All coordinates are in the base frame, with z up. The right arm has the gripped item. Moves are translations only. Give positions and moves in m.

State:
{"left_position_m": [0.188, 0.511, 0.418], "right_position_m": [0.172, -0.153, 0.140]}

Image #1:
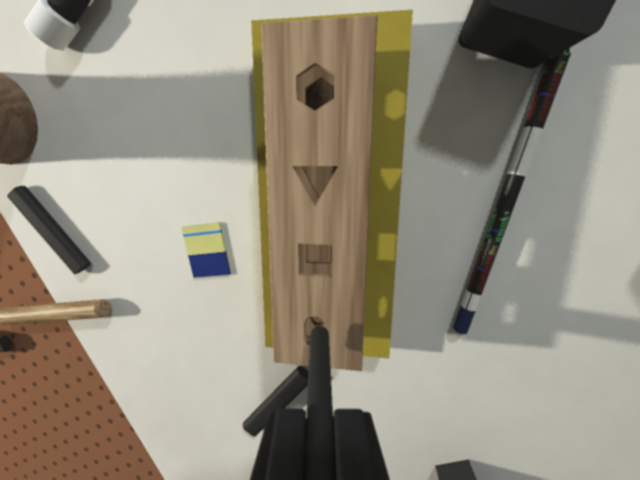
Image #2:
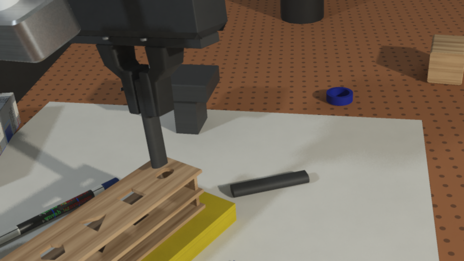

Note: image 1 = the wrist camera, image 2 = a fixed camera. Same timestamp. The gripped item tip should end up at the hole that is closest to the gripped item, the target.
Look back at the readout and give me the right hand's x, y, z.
[0.172, -0.153, 0.140]
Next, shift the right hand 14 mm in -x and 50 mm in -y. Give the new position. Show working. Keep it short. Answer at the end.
Now at [0.172, -0.153, 0.140]
Move by [-0.014, -0.050, 0.000]
x: 0.172 - 0.014 = 0.158
y: -0.153 - 0.050 = -0.203
z: 0.140 + 0.000 = 0.140
Final answer: [0.158, -0.203, 0.140]
